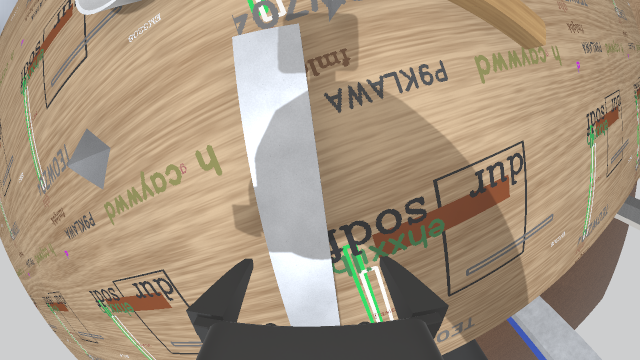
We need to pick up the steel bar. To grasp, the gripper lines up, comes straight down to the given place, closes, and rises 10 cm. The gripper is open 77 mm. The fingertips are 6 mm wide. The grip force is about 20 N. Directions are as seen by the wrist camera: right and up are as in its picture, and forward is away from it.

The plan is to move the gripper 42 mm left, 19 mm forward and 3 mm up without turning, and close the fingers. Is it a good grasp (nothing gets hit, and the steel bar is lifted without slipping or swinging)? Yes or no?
No

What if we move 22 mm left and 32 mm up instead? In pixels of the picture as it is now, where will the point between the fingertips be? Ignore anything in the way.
(277, 210)

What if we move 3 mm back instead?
(316, 264)

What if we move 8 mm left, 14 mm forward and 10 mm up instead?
(304, 240)

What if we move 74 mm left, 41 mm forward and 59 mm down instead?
(232, 305)
